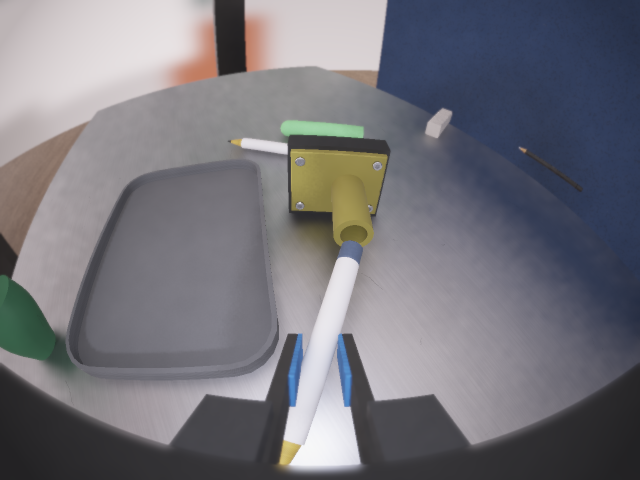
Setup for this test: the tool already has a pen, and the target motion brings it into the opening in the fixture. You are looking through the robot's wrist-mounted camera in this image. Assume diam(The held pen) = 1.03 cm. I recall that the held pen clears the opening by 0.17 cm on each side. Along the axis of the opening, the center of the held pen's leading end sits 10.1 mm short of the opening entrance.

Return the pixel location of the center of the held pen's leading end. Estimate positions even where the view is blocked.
(352, 246)
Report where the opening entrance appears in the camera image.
(353, 235)
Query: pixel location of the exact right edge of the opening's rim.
(367, 233)
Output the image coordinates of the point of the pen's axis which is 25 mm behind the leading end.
(339, 291)
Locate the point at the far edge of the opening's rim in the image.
(354, 244)
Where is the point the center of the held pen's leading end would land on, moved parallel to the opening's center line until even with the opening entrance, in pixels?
(350, 231)
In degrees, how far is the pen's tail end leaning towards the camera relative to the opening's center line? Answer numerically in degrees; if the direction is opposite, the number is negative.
-1.0
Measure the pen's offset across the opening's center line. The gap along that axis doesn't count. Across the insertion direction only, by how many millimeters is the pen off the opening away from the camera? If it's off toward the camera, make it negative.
-2.8 mm
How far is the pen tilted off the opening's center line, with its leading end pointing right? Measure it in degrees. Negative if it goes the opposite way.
17.4
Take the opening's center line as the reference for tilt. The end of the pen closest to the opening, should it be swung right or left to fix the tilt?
It should be swung left.
